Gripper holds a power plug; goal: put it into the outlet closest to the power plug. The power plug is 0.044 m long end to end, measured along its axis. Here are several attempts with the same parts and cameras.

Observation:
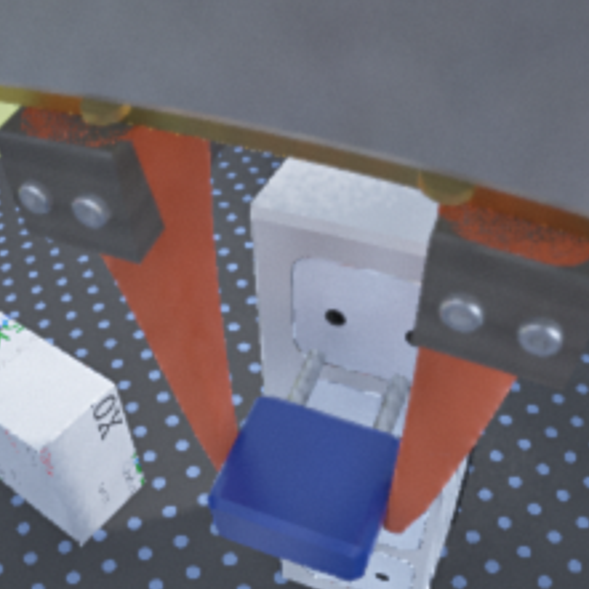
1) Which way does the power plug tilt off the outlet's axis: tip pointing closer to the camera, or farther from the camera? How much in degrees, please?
7.6 deg closer

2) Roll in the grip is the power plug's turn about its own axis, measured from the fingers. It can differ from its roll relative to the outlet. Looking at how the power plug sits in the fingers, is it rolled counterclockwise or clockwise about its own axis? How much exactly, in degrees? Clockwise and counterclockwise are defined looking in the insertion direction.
0.0 deg

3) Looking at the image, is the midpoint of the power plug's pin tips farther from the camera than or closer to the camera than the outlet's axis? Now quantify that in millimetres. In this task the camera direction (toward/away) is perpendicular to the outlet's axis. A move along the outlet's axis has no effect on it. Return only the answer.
2.4 mm farther
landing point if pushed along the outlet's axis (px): [374, 336]
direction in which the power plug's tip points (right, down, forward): [0.35, -0.78, 0.52]

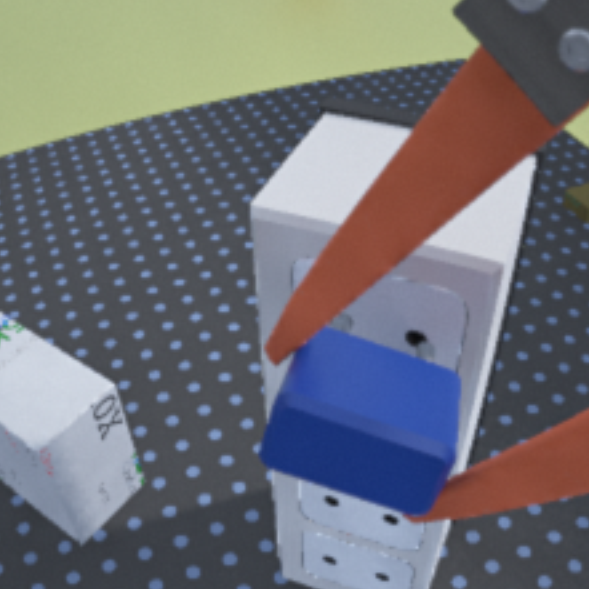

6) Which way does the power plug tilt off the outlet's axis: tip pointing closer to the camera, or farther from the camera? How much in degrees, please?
16.2 deg farther

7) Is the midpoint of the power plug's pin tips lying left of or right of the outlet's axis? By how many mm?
2.6 mm right

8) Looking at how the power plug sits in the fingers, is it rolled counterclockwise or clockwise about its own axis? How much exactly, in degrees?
27.8 deg counterclockwise

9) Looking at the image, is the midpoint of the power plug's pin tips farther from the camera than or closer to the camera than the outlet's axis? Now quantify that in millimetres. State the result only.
3.5 mm closer
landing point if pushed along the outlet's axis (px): [390, 323]
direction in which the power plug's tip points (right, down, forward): [0.19, -0.54, 0.82]

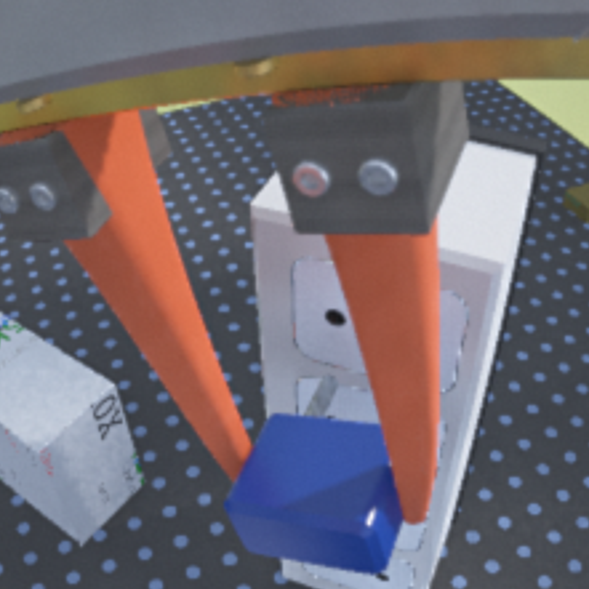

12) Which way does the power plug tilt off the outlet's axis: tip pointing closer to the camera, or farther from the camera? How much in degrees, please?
0.4 deg farther

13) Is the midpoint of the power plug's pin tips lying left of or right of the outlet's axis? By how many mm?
4.1 mm right

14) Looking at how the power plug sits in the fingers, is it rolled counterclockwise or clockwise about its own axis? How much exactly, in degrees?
0.0 deg

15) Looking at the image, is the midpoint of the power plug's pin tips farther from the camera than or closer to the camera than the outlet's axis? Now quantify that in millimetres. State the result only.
10.0 mm farther
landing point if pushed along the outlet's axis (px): [378, 363]
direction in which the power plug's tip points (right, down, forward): [0.33, -0.70, 0.64]

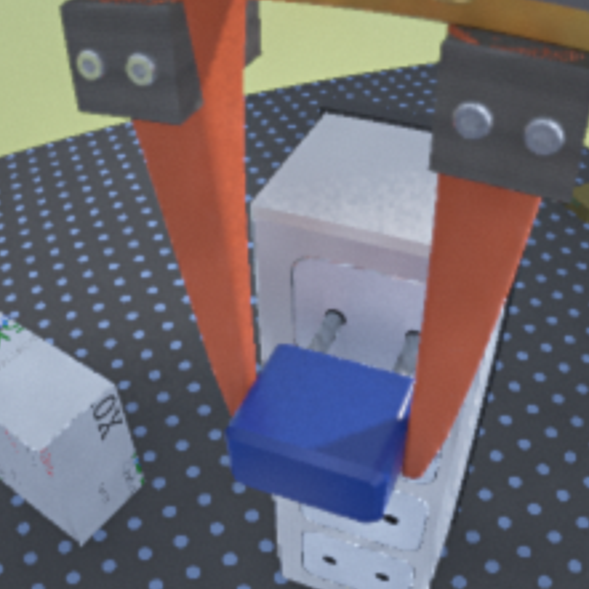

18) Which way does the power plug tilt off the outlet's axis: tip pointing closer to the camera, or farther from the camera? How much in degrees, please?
0.0 deg

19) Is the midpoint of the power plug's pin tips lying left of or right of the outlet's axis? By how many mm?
0.0 mm

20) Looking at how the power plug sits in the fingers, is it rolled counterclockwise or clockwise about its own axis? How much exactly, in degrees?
0.0 deg

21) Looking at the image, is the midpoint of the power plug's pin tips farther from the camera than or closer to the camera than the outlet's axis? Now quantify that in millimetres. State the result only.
0.0 mm
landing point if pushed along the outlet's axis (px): [375, 328]
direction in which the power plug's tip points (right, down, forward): [0.35, -0.69, 0.63]

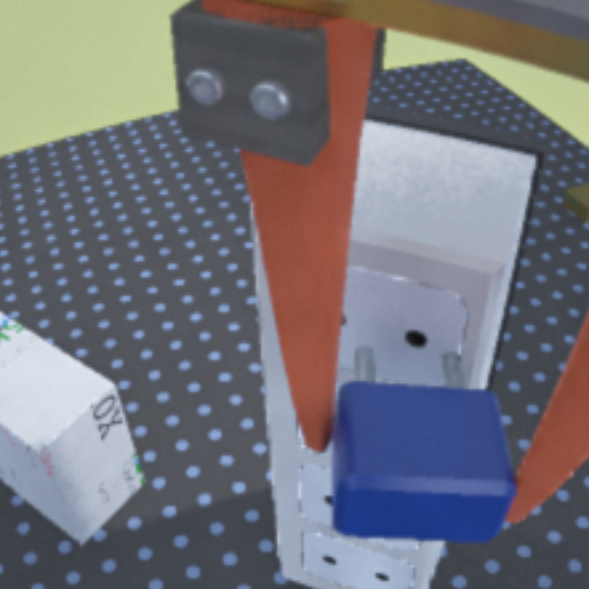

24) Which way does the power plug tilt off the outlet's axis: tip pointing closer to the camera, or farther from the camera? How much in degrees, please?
10.0 deg farther

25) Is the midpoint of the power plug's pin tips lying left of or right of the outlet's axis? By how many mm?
8.9 mm right

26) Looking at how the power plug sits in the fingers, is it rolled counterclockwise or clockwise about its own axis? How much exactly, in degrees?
1.5 deg counterclockwise
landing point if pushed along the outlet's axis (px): [412, 343]
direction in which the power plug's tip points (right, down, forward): [0.01, -0.67, 0.74]
